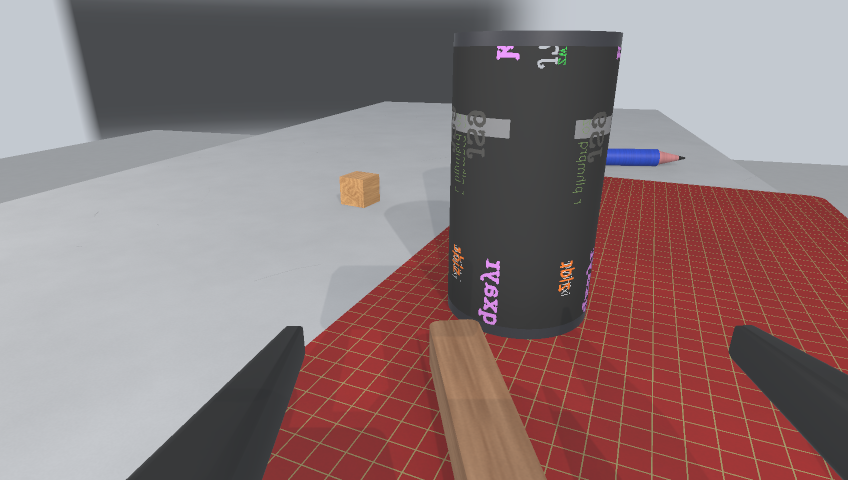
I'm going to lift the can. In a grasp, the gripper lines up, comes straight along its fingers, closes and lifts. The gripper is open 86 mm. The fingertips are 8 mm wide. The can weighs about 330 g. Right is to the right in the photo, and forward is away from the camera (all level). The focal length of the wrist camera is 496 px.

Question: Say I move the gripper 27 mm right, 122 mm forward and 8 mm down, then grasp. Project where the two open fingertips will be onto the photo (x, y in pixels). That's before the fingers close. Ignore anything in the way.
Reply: [429, 203] and [626, 203]

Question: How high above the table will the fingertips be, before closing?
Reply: 53 mm

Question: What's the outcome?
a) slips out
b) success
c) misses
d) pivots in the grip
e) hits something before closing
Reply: b

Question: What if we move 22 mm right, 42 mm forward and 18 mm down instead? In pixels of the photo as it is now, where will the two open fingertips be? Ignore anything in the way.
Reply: [418, 316] and [711, 316]

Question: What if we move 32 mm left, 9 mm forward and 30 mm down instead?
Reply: [190, 426] and [550, 425]

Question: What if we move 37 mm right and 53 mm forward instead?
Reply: [467, 243] and [751, 243]

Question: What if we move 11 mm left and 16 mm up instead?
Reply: [238, 265] and [692, 265]
